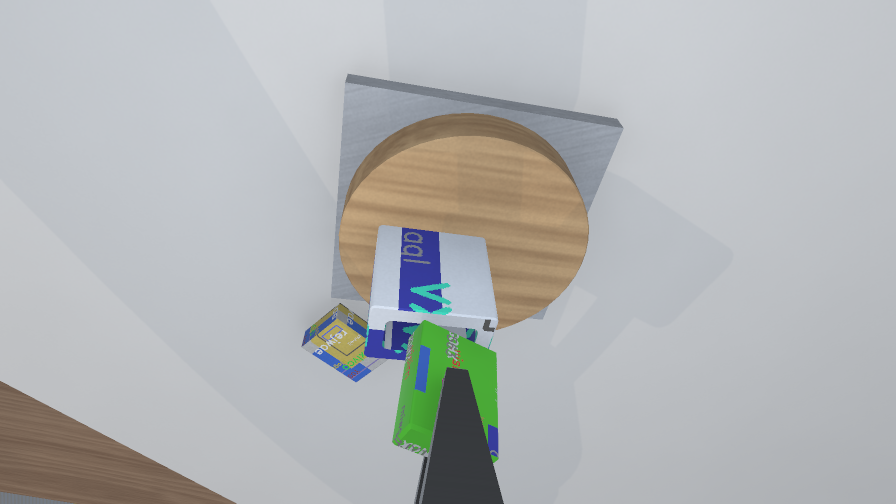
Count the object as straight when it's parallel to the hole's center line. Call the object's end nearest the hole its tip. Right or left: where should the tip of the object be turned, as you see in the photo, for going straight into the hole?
left

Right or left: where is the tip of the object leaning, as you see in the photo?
right

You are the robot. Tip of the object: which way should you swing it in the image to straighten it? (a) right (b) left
b

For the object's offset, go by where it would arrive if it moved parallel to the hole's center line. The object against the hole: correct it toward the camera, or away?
toward the camera

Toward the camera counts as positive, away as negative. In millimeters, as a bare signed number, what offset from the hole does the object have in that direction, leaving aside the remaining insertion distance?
-0.8

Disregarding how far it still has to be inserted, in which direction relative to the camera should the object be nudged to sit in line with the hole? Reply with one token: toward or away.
toward

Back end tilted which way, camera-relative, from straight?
Toward the camera.

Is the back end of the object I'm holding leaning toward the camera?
Yes.

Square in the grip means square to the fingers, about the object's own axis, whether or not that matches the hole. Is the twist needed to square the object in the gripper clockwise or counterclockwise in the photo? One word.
counterclockwise

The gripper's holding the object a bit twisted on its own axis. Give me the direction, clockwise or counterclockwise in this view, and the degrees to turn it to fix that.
Counterclockwise, 20°

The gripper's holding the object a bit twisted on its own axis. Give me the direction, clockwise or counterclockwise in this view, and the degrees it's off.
Clockwise, 20°

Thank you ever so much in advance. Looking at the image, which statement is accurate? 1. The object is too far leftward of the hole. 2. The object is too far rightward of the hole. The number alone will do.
2

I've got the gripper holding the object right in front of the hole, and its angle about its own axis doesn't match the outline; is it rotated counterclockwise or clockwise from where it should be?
It's rotated 20° clockwise from where it should be.
